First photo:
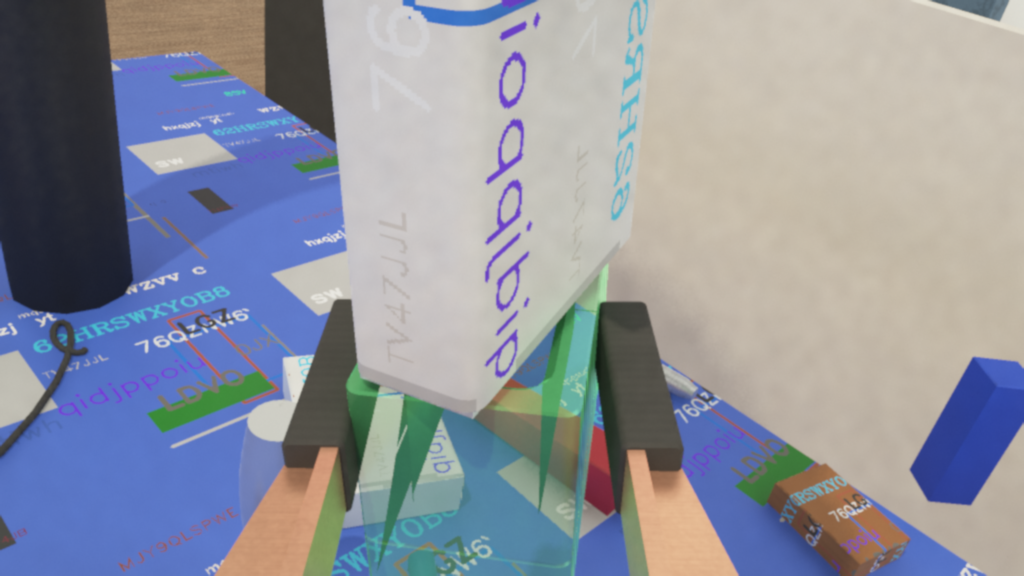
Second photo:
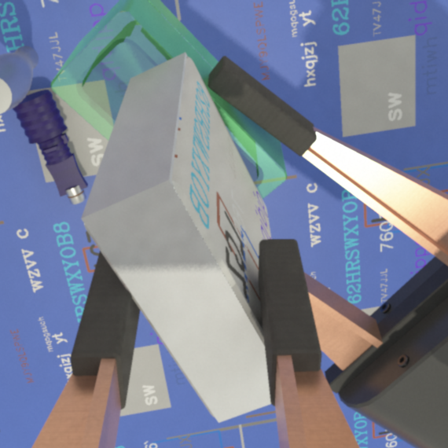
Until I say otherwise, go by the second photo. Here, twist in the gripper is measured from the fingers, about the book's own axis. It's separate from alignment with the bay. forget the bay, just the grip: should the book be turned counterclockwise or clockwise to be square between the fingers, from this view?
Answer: clockwise
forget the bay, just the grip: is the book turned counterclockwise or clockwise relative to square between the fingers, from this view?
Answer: counterclockwise
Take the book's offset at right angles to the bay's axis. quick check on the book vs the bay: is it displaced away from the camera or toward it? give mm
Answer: away from the camera, 4.0 mm
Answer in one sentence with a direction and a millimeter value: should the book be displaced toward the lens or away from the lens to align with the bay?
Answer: It should be displaced 4.0 mm toward the lens.
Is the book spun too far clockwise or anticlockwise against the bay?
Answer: clockwise
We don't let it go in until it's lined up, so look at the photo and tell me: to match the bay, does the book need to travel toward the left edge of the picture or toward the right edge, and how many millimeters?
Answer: Toward the left edge, 9.6 mm
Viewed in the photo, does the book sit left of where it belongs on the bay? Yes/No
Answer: No
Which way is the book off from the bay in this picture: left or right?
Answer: right
